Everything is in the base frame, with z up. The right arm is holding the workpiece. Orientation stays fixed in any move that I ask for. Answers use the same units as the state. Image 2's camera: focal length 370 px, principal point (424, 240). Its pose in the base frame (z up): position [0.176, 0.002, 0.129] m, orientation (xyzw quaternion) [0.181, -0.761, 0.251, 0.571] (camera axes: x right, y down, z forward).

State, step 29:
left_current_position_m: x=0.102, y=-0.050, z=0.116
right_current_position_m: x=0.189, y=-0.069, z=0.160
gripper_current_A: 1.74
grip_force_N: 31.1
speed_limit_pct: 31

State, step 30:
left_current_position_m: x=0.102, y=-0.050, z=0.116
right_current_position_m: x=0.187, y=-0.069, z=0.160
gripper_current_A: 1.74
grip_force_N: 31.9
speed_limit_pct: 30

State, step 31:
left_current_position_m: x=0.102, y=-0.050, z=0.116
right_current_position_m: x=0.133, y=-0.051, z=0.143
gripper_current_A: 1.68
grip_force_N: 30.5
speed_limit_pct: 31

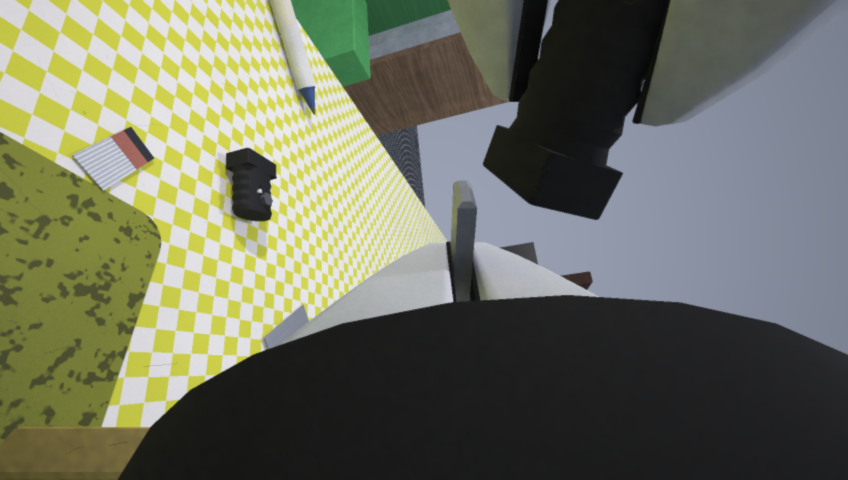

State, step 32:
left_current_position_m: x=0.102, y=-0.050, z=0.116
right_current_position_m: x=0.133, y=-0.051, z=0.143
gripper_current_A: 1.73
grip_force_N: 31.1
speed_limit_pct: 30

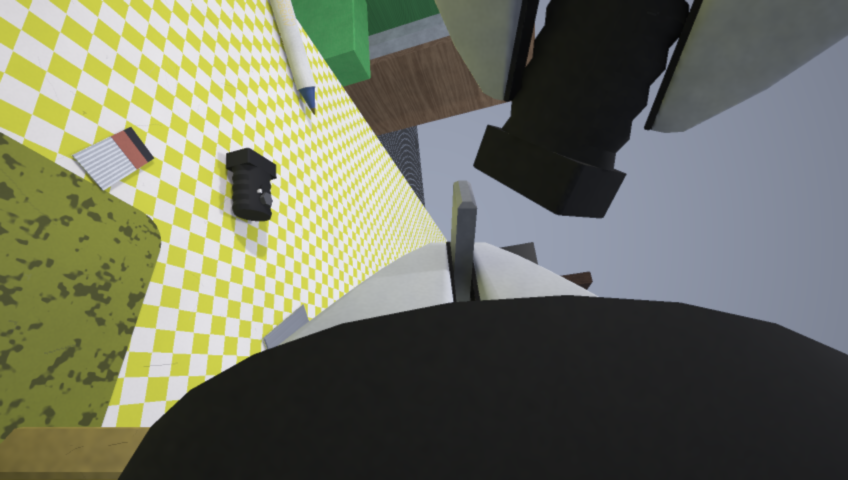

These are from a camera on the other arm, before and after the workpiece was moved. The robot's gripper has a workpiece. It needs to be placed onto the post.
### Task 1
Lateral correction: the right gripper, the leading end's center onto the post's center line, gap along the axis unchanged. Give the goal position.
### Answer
x=0.134, y=-0.057, z=0.131

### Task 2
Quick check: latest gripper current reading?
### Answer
1.73 A
